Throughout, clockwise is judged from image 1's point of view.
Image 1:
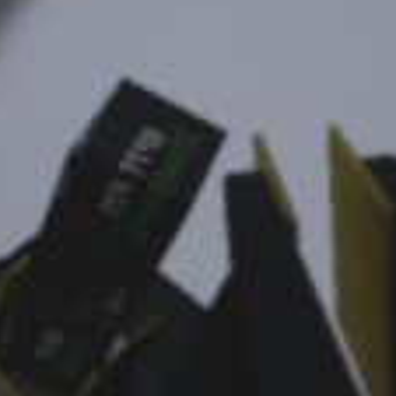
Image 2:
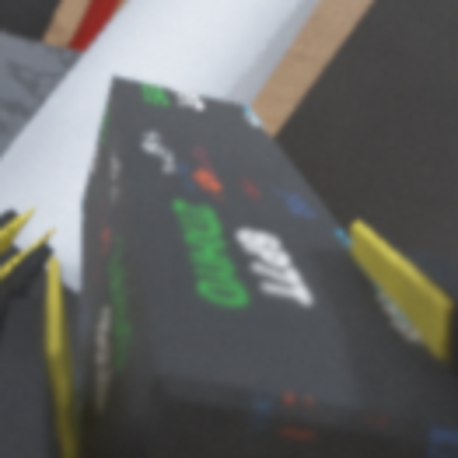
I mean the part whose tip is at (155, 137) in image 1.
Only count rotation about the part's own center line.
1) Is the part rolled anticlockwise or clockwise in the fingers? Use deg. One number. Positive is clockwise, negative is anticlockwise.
-19

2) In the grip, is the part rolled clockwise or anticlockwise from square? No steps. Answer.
anticlockwise
